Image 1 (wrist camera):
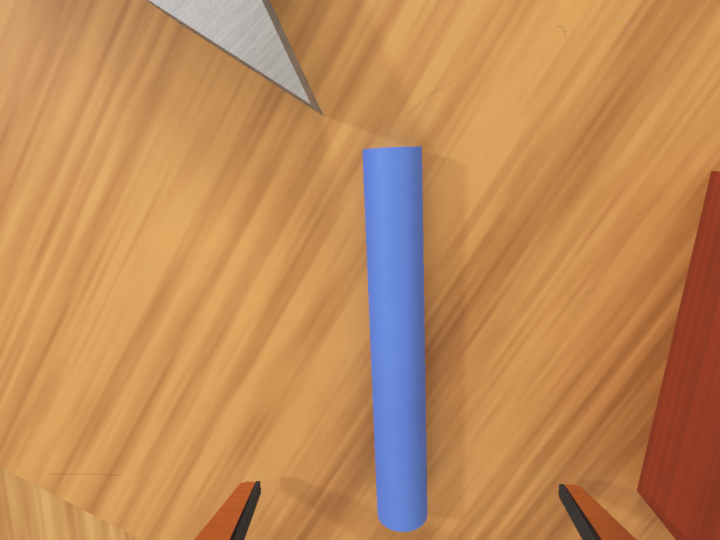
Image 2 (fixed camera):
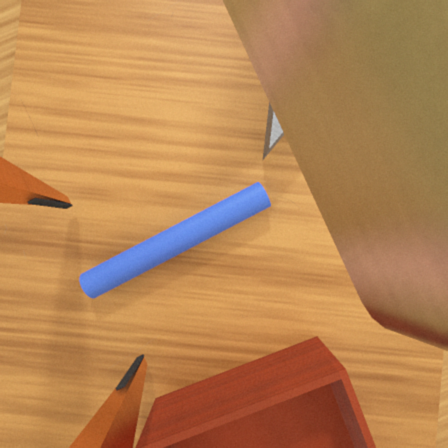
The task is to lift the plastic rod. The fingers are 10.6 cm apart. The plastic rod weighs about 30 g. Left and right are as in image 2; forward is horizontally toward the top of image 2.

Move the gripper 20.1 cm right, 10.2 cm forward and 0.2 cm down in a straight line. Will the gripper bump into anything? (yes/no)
yes
